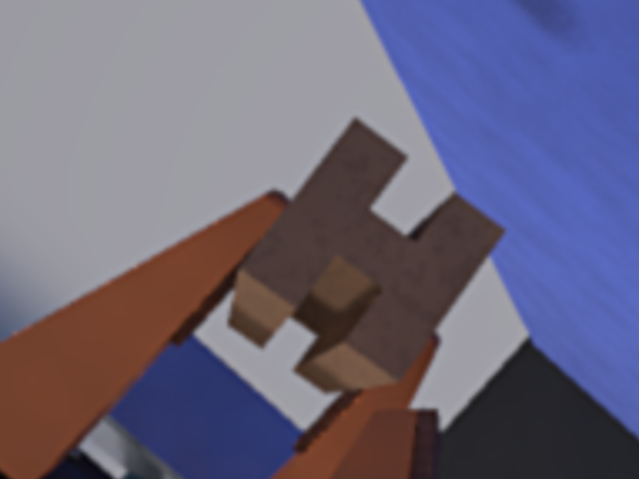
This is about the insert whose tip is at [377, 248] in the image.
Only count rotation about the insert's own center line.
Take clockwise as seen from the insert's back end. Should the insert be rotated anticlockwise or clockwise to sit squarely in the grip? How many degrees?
6 degrees anticlockwise

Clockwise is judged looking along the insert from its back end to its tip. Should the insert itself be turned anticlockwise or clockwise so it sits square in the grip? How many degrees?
6 degrees anticlockwise

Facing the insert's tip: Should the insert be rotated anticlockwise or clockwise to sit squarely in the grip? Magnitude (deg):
6 degrees clockwise
